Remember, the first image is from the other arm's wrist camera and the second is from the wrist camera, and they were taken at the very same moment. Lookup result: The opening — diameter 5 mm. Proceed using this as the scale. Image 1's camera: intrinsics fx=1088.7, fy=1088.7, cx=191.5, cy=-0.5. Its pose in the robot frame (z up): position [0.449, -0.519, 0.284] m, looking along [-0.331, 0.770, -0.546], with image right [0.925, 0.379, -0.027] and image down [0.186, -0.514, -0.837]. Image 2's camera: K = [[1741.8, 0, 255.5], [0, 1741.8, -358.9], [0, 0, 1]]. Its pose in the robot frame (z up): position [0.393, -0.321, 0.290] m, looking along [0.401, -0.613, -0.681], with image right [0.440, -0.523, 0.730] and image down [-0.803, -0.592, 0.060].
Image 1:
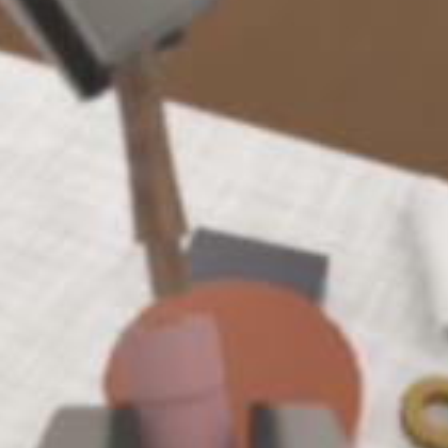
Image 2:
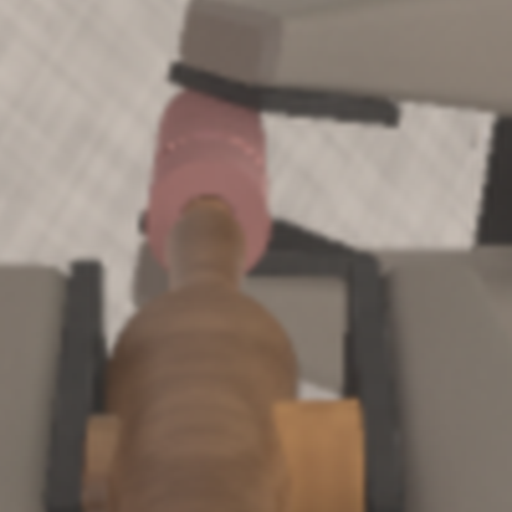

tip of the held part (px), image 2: (207, 221)
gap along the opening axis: 2.9 mm
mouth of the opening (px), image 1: (165, 323)
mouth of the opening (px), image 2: (207, 222)
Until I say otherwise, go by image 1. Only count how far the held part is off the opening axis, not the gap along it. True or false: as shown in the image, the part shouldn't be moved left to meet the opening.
False
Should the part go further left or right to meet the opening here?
left
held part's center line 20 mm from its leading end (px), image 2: (204, 313)
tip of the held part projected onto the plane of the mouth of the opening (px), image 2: (207, 210)
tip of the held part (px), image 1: (171, 296)
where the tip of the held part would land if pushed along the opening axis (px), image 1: (175, 321)
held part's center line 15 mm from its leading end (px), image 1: (150, 165)
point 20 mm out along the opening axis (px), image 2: (203, 312)
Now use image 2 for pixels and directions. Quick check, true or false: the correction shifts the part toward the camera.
False
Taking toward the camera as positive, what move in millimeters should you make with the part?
-1.1 mm
